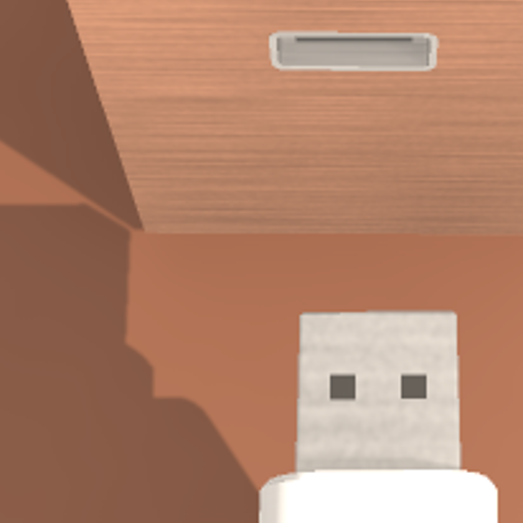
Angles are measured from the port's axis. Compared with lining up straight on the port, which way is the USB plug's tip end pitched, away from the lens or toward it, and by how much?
Toward the lens, 3.5°
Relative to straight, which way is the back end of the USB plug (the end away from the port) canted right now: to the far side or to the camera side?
Far side
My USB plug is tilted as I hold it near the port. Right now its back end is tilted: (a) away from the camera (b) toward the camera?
a
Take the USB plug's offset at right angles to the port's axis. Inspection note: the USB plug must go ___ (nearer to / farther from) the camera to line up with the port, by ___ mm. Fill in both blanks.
Nearer to, 6.9 mm
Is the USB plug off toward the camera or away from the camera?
away from the camera
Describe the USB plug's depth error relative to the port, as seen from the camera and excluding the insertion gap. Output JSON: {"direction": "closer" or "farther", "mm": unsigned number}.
{"direction": "farther", "mm": 6.9}
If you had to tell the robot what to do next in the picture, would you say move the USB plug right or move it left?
I'd say move it left.
